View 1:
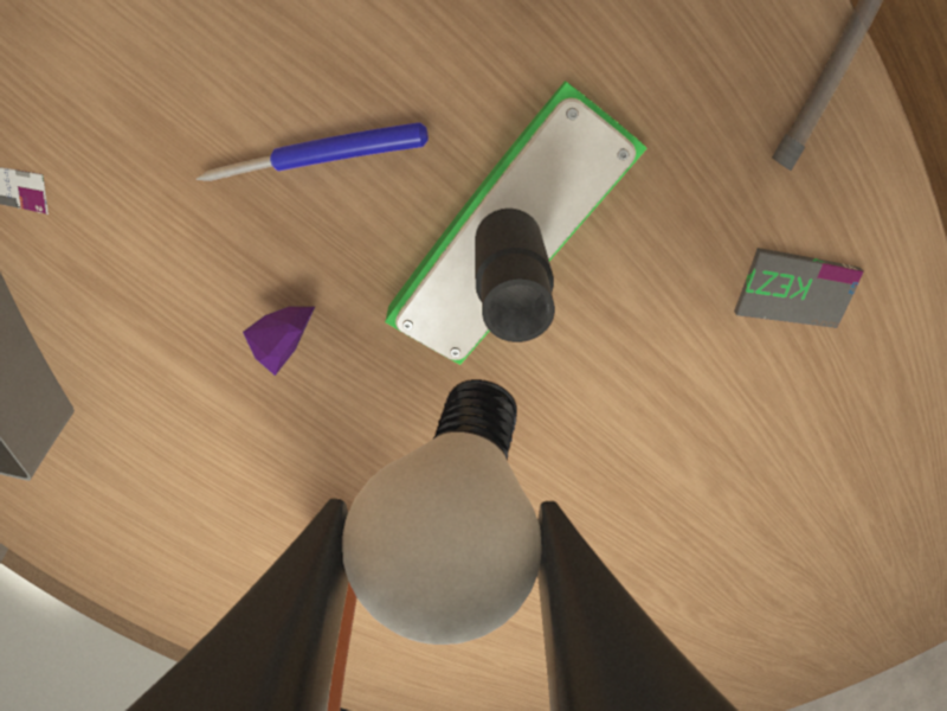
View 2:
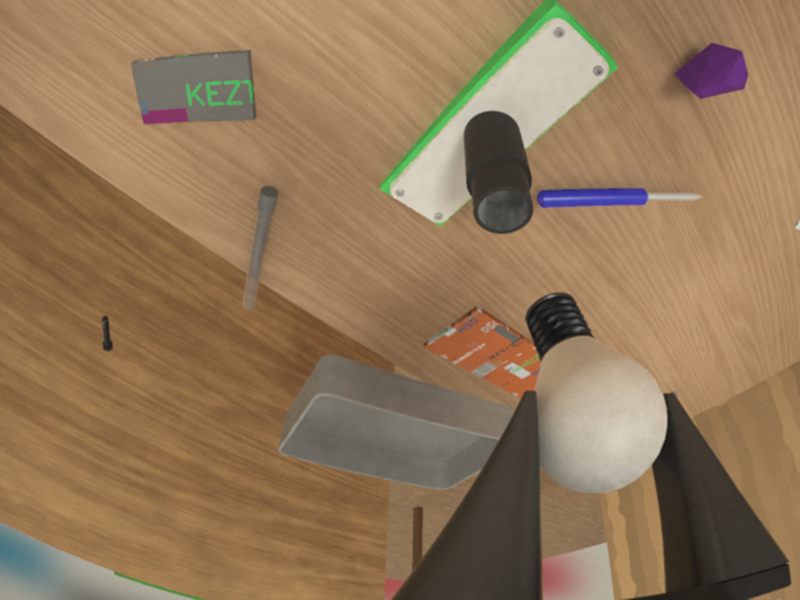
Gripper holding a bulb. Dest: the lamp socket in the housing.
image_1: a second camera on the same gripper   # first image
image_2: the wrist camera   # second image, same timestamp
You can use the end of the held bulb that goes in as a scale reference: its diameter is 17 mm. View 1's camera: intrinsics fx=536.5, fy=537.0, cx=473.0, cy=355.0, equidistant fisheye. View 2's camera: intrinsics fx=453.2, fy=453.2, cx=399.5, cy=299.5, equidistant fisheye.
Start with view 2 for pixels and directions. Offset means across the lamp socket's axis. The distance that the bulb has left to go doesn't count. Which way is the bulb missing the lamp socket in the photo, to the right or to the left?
It's missing it to the right.
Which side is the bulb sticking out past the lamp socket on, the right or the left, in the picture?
right
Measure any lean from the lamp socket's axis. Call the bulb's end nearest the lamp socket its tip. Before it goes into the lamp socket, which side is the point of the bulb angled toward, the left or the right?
It's angled toward the left.
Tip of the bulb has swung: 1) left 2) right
1
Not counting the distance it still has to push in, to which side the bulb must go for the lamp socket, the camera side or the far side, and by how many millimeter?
To the camera side, 4.6 mm.
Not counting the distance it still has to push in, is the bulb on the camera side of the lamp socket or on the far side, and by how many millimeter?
On the far side, 4.6 mm.
